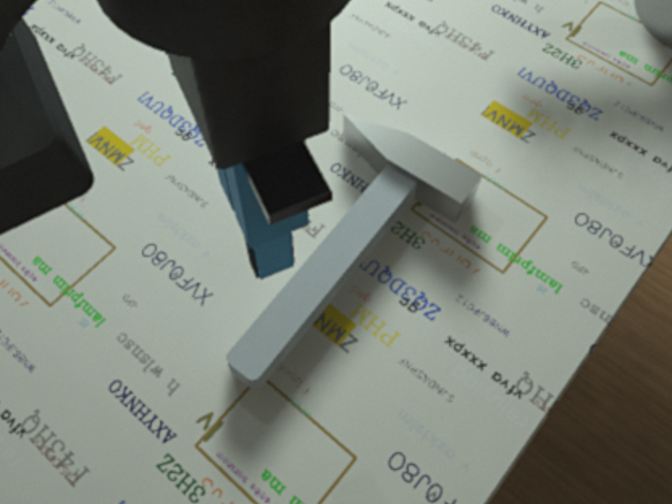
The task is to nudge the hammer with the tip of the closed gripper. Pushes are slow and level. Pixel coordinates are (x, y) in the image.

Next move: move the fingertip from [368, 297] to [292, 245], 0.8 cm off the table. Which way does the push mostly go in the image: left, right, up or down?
left

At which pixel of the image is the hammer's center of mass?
[407, 178]

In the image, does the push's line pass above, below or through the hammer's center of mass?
Below it

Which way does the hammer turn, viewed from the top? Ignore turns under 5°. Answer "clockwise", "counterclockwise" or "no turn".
clockwise
